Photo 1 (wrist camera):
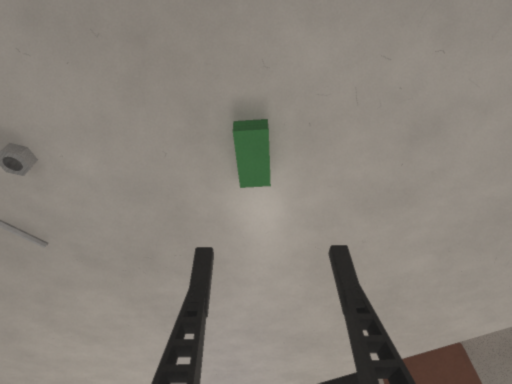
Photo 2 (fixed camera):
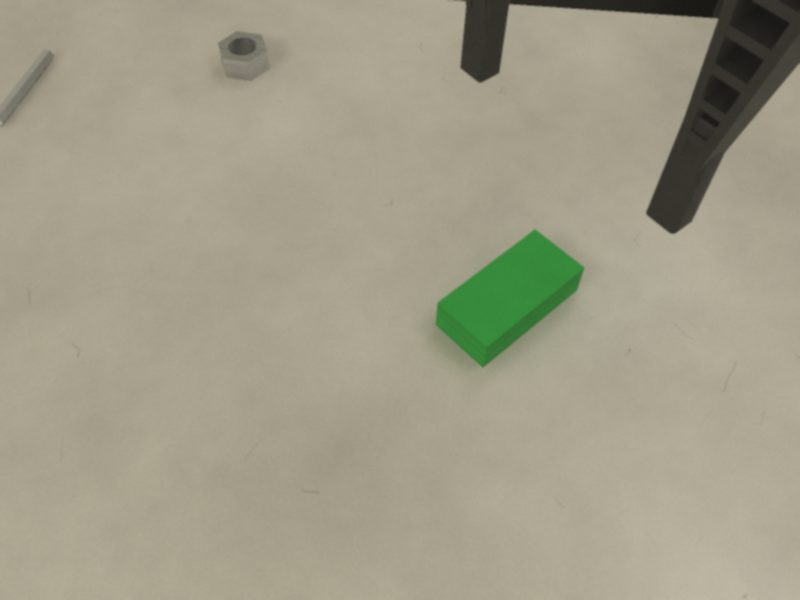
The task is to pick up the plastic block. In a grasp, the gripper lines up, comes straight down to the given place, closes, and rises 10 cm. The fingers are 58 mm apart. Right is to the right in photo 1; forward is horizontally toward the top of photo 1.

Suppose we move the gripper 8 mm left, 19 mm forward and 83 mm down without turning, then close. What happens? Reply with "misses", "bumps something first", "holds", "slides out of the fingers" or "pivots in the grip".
holds

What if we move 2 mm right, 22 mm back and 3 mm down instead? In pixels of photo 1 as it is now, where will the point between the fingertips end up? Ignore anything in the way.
[272, 268]

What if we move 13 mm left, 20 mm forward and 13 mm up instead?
[244, 248]

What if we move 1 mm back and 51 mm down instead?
[266, 185]

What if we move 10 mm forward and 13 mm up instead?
[274, 260]

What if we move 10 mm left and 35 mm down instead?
[250, 201]

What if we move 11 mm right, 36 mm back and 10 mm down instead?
[286, 272]

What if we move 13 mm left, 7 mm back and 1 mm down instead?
[245, 256]

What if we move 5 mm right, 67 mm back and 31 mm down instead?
[272, 270]
